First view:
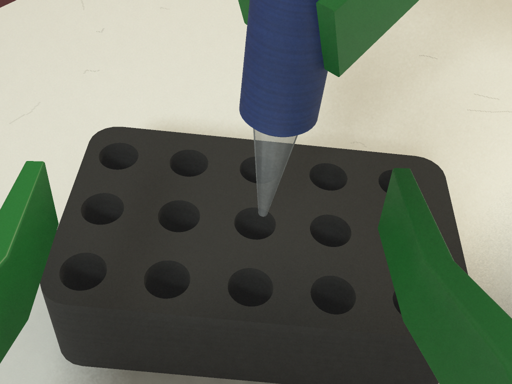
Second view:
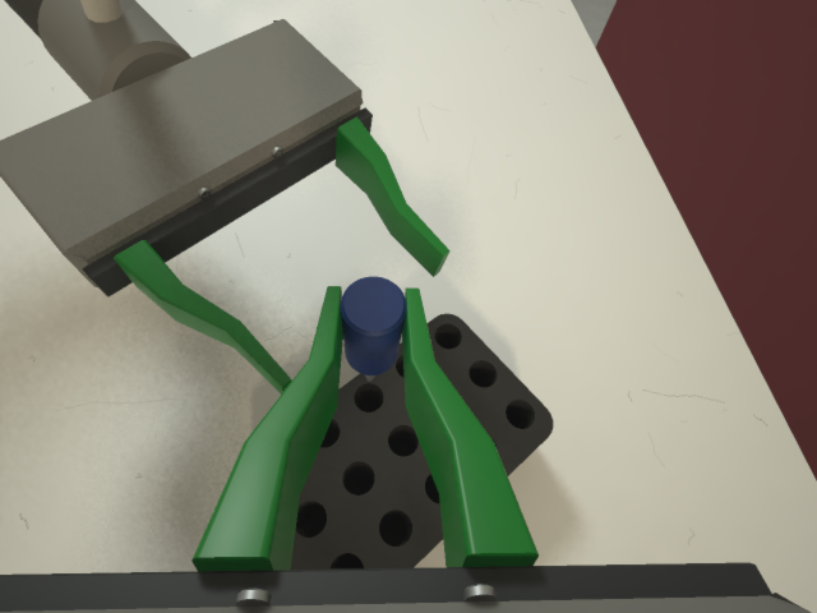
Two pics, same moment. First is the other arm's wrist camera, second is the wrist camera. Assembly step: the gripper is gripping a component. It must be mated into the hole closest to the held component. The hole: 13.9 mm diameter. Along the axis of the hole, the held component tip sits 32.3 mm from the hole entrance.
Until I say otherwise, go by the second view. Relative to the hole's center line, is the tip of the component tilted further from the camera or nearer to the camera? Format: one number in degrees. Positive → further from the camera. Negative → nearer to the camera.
2
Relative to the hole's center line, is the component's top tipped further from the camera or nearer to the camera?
Nearer
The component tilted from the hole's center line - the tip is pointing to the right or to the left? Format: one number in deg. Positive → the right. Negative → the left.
-1
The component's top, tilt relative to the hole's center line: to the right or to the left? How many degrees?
1° right
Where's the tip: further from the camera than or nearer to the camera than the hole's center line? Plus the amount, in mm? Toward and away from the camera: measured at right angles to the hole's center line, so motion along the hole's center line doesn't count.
1.5 mm nearer
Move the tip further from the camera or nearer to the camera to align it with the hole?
Further
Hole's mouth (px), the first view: [250, 286]
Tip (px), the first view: [262, 213]
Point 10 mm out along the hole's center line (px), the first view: [253, 267]
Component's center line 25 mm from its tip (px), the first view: [274, 140]
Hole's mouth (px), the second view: [368, 397]
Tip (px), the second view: [369, 378]
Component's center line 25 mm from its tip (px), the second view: [370, 358]
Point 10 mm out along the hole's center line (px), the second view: [368, 391]
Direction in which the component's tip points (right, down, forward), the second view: [-0.07, 0.42, 0.90]
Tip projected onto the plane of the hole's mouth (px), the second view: [369, 400]
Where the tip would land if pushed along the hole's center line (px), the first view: [252, 283]
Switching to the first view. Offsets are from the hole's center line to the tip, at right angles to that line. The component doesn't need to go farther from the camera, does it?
No, it doesn't.
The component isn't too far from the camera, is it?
Yes, it is.
